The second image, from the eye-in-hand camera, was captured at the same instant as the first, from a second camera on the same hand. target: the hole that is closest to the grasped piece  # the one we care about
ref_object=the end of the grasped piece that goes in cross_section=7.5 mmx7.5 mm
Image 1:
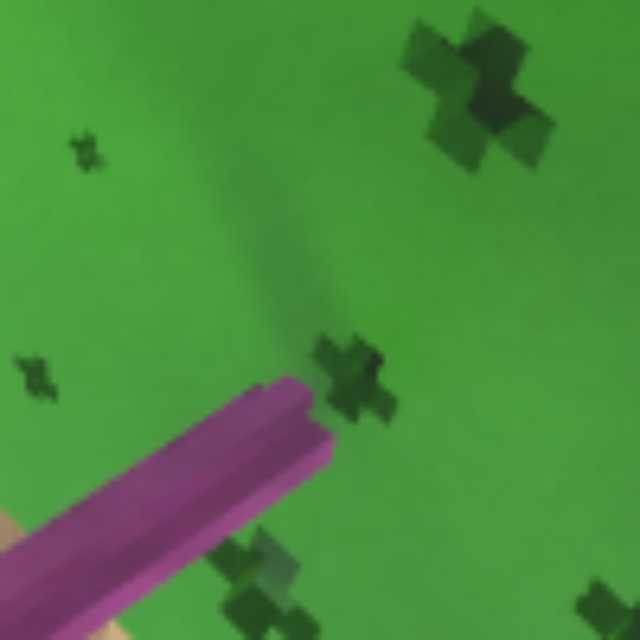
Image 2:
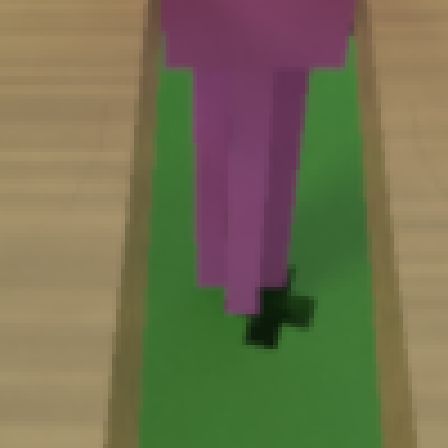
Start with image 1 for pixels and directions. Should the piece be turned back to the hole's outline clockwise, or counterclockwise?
clockwise
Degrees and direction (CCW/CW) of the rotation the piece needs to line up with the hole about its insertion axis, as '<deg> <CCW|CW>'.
13.1 CW
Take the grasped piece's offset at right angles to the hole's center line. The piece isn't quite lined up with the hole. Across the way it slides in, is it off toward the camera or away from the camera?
away
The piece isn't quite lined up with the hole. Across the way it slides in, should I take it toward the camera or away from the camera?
toward
